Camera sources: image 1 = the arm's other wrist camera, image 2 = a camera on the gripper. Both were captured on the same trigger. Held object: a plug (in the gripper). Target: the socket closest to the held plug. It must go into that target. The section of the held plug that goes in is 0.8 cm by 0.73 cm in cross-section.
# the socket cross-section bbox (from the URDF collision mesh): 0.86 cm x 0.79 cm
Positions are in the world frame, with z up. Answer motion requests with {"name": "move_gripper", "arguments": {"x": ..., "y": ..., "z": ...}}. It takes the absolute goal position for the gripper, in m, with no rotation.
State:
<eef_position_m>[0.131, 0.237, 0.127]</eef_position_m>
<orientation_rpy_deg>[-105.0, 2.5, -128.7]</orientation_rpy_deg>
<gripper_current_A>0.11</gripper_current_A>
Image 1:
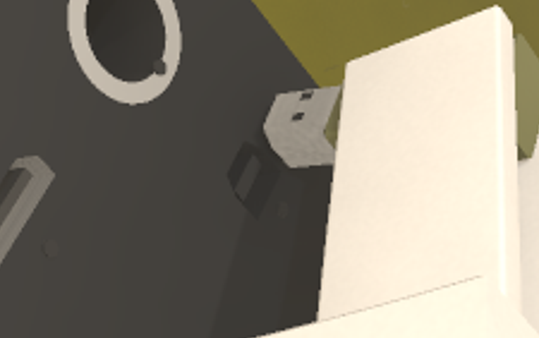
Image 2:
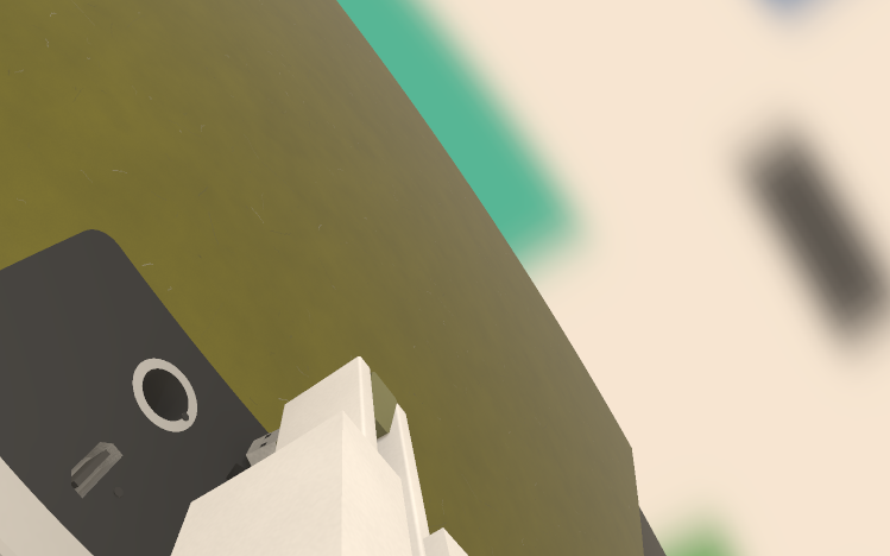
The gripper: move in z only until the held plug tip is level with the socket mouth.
{"name": "move_gripper", "arguments": {"x": 0.131, "y": 0.237, "z": 0.125}}

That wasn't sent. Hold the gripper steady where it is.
{"name": "move_gripper", "arguments": {"x": 0.131, "y": 0.237, "z": 0.127}}
